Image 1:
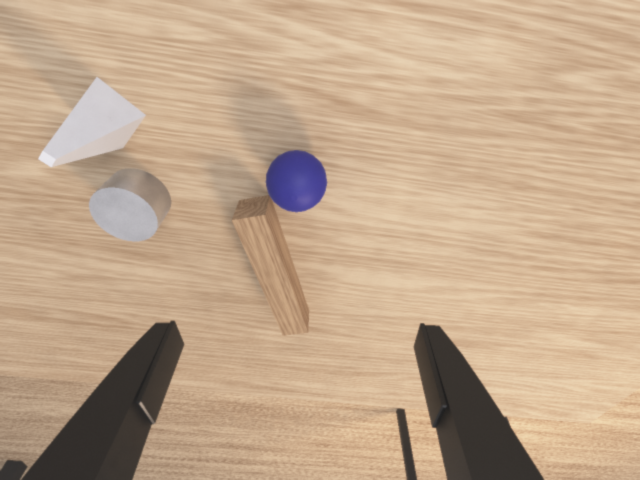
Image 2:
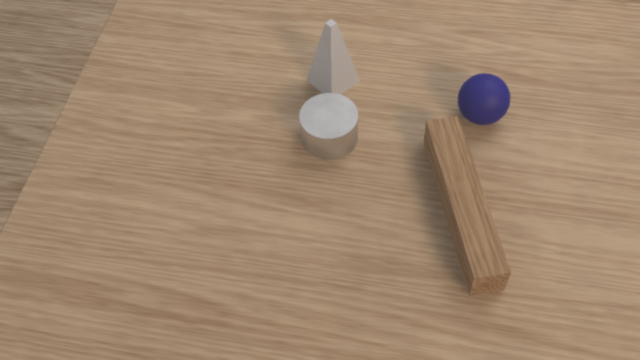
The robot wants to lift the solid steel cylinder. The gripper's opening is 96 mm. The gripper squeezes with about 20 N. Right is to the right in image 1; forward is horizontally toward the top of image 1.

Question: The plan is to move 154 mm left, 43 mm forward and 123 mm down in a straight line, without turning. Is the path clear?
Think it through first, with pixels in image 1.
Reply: Path of the gripper's tip: (297, 333) to (56, 119)
Height above the table: 181 mm to 58 mm
Nothing is in the way.
Answer: Yes.
